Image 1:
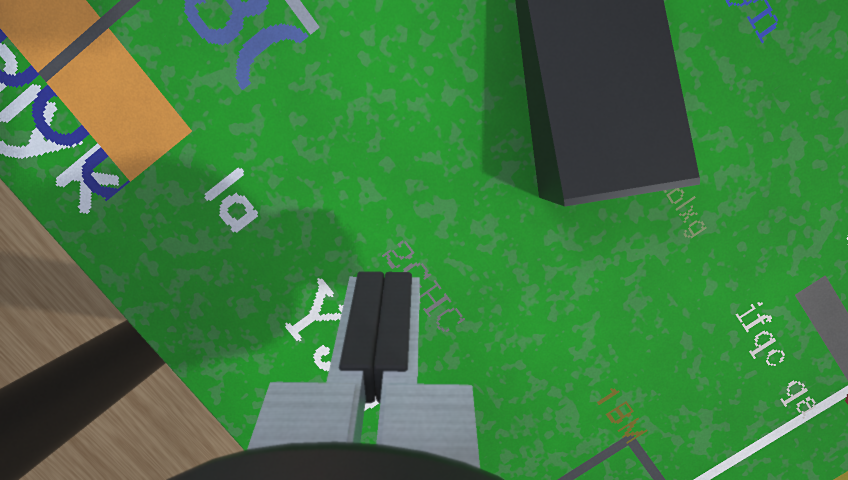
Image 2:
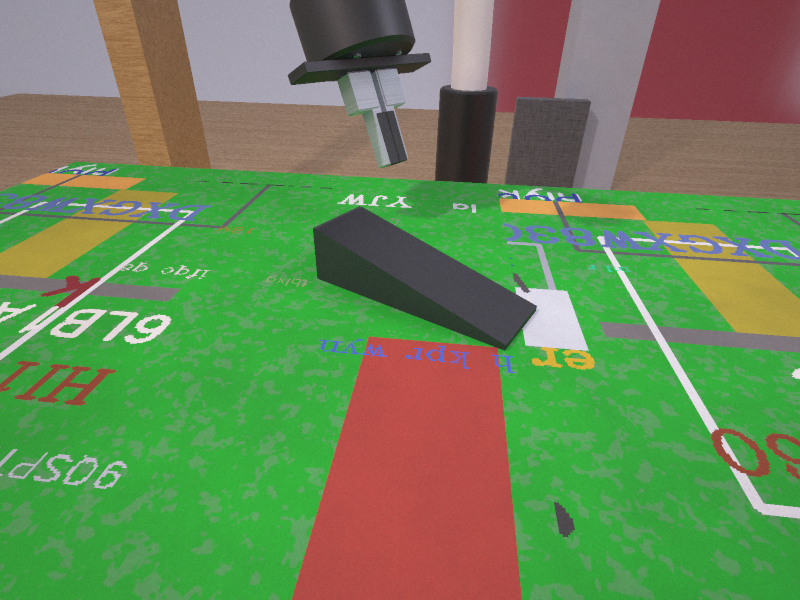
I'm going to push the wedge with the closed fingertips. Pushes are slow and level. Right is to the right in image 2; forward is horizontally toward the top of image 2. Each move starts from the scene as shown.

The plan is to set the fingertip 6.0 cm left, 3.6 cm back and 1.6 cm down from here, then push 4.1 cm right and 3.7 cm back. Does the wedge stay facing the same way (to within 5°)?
Yes

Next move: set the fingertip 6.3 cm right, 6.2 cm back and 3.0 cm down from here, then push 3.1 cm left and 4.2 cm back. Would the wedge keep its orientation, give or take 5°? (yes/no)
no

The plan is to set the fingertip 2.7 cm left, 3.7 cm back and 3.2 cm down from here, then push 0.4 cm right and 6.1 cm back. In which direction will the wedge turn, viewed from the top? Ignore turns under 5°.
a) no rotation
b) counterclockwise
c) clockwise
b

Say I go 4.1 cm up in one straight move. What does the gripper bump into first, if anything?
Nothing

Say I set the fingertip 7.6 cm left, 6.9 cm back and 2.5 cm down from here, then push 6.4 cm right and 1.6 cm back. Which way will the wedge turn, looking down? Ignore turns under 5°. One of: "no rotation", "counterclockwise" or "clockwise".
no rotation

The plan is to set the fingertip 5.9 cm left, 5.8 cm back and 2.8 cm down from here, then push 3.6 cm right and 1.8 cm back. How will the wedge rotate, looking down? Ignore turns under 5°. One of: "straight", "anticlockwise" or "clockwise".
straight

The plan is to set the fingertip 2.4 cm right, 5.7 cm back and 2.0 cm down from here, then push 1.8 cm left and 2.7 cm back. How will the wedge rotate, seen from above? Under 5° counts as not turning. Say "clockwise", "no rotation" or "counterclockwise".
no rotation

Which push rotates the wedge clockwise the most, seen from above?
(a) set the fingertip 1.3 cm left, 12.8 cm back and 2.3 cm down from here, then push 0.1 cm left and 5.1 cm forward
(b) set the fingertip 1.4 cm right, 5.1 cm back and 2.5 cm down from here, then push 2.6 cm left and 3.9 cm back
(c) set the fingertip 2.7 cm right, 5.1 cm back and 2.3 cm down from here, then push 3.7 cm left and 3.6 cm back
(a)

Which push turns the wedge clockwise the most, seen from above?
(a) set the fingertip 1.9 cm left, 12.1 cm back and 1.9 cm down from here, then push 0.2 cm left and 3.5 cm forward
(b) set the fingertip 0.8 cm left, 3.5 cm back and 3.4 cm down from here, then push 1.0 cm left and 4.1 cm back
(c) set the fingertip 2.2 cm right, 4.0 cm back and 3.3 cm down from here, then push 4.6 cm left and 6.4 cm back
(a)
